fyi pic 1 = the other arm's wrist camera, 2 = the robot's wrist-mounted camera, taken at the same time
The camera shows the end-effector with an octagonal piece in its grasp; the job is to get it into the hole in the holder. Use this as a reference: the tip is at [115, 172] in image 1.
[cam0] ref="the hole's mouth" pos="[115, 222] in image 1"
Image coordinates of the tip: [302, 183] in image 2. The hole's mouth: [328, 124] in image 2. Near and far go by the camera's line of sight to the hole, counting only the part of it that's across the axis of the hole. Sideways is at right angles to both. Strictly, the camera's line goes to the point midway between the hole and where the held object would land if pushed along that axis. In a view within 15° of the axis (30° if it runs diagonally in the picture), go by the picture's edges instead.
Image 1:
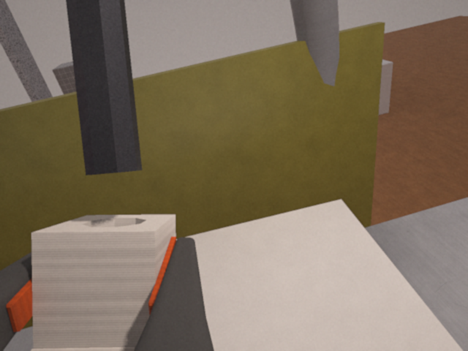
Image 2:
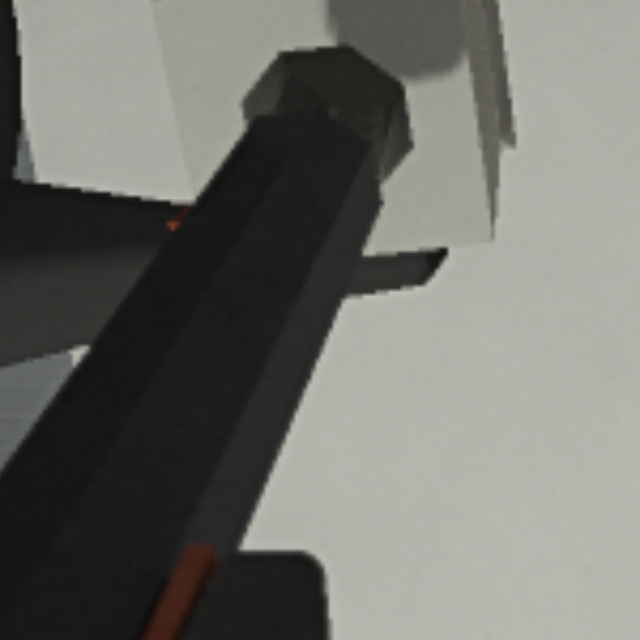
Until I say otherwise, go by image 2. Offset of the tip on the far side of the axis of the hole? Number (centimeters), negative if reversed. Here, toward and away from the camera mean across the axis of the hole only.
0.1
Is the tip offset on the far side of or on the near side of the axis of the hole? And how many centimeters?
Far side, 0.1 cm
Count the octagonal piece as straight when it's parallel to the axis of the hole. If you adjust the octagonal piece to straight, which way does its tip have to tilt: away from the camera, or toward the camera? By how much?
Toward the camera, 3 degrees
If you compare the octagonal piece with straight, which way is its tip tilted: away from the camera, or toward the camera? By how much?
Away from the camera, 3 degrees
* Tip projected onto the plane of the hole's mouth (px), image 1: [115, 222]
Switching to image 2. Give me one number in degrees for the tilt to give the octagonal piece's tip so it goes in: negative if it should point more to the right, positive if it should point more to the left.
+4°
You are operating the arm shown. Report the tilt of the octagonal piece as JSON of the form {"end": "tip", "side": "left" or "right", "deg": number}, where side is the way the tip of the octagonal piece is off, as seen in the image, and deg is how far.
{"end": "tip", "side": "right", "deg": 4}
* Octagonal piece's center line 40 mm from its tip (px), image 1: [98, 20]
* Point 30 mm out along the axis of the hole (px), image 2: [284, 262]
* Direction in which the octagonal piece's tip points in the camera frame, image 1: [0.09, 0.99, 0.05]
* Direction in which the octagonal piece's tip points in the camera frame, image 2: [-0.02, -0.33, 0.94]
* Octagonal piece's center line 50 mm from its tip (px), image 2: [156, 444]
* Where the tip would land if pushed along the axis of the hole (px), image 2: [320, 128]
